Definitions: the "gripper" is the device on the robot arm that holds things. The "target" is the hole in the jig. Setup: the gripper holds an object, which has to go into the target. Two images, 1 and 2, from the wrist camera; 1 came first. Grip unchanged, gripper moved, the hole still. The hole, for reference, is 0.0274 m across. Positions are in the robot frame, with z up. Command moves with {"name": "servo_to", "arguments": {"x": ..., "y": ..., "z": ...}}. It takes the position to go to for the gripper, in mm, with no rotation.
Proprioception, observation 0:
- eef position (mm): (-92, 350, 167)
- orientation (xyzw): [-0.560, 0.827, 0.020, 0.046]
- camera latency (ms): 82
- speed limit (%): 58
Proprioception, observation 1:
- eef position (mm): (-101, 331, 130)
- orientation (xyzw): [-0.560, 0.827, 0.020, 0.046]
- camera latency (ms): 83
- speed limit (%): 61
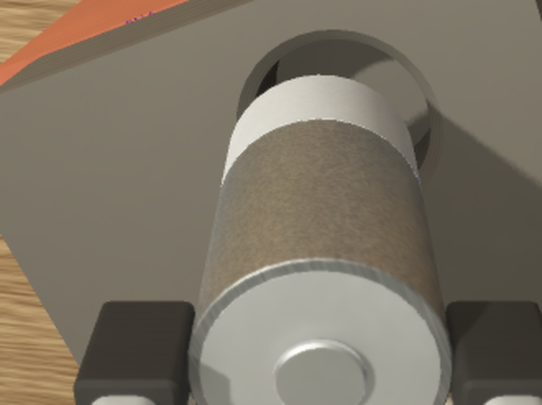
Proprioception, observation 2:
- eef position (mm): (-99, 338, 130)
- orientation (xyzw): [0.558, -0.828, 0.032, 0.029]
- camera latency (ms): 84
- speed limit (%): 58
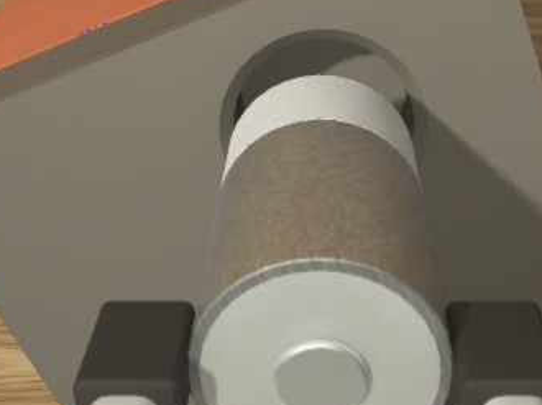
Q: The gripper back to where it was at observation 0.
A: {"name": "servo_to", "arguments": {"x": -92, "y": 350, "z": 167}}
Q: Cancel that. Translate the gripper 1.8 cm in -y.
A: {"name": "servo_to", "arguments": {"x": -99, "y": 320, "z": 130}}
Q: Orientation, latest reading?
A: [0.558, -0.828, 0.032, 0.029]
